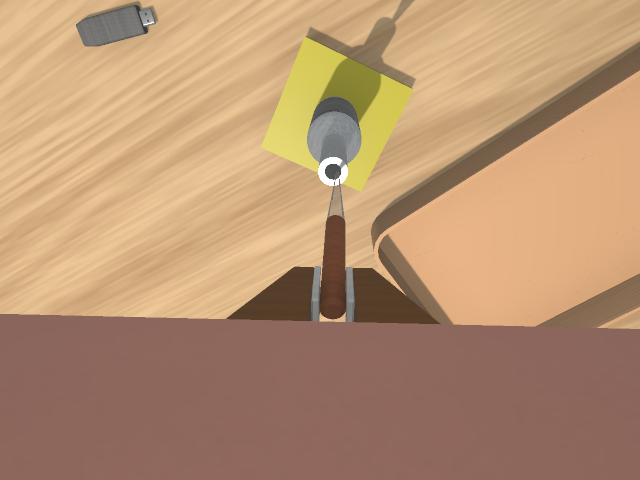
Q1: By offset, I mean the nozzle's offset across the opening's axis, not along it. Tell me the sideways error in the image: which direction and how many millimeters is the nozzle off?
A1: Right, 1.6 mm

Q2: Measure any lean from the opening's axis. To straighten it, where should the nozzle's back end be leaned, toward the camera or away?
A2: It should be leaned toward the camera.

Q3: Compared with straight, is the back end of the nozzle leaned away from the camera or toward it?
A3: Away from the camera
